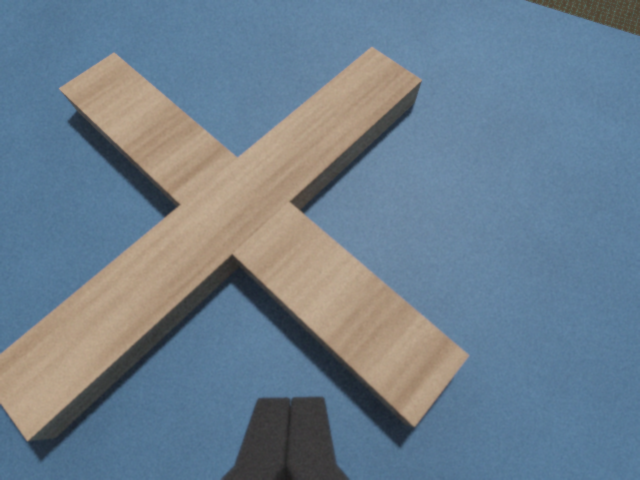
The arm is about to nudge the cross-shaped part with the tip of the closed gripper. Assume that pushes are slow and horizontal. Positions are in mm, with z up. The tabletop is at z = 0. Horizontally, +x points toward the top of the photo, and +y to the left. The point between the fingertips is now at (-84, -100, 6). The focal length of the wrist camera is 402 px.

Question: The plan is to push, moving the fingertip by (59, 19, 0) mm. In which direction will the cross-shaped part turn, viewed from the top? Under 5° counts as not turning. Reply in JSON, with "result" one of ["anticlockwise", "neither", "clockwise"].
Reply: {"result": "neither"}
